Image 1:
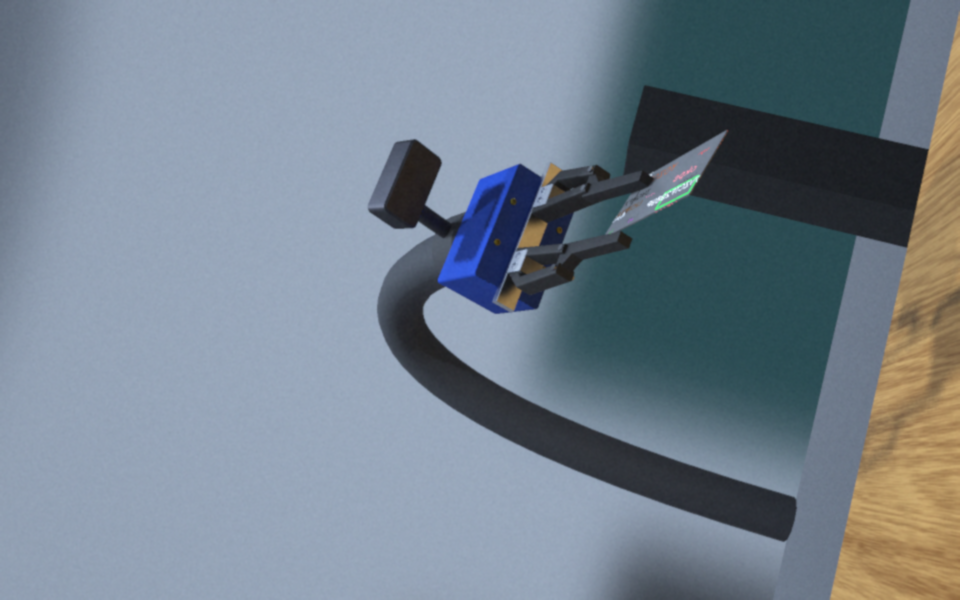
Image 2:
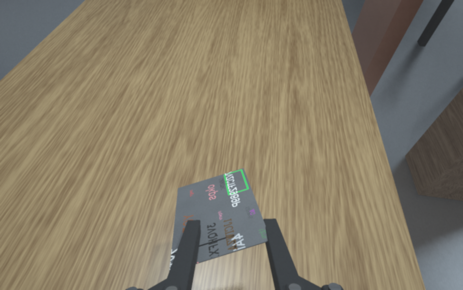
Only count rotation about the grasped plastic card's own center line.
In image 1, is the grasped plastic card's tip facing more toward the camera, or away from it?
toward
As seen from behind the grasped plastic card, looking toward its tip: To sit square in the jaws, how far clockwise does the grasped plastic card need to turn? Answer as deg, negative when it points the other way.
+15
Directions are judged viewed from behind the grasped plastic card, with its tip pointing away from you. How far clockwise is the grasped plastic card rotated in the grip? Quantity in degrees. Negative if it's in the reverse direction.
-15
